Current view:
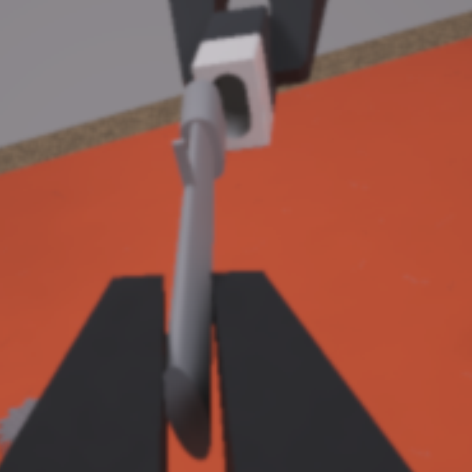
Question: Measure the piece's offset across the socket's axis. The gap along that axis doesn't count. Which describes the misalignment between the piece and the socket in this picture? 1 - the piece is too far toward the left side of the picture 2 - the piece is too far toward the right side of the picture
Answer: 1

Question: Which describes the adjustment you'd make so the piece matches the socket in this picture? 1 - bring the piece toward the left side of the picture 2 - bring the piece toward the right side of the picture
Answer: 2

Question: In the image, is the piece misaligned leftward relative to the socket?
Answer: Yes

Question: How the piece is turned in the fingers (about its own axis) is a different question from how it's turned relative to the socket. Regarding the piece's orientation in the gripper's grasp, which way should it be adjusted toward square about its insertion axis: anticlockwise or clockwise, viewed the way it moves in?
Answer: Clockwise

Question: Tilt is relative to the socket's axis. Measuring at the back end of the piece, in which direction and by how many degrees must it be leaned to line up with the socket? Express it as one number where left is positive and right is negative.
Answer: +6°

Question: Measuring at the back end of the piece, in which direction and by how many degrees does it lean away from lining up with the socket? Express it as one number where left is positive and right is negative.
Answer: -6°

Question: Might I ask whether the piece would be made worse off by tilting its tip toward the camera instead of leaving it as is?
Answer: Yes

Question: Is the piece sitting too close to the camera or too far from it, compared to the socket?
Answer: Too far
